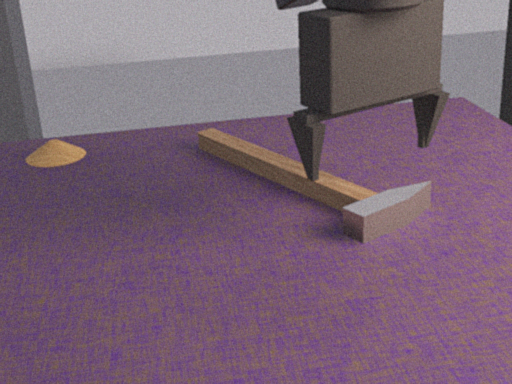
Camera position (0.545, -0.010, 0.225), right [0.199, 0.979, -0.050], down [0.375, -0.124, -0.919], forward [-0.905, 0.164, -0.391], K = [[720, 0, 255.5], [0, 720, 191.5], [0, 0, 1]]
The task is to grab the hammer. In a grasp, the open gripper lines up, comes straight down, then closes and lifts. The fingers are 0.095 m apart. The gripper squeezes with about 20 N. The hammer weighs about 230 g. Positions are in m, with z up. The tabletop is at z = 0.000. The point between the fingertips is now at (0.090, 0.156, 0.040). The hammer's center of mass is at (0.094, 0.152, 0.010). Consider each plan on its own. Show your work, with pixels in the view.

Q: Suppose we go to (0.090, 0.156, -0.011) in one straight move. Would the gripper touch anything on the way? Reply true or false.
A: Path of the gripper's tip: (370, 162) to (369, 227)
Height above the table: 0.040 m to -0.011 m
After 0.040 m, a finger hits the table at (416, 196).
Answer: true

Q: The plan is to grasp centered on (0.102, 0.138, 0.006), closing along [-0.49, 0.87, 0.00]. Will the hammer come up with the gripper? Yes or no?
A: Open fingertips: (302, 237) and (394, 196)
Their height above the table: 0.006 m
Way in: clear.
The fingers overlap it by 0.009 m from their tips.
Width at the pads: 0.017 m
Once gripped, the pads press on it head-on.
Weight: about 230 g
Center of mass: (366, 204), 0.002 m horizontally from the middle of where it's gripped
The pads can hold that.
Answer: Yes

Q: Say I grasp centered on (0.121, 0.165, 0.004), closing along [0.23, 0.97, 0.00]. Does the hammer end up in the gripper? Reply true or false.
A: Open fingertips: (327, 226) and (466, 222)
Their height above the table: 0.004 m
Way in: clear.
The fingers overlap it by 0.016 m from their tips.
Width at the pads: 0.038 m
Once gripped, the pads press on it about 15° from head-on.
Weight: about 230 g
Center of mass: (366, 204), 0.024 m horizontally from the middle of where it's gripped
The pads can hold that.
Answer: true
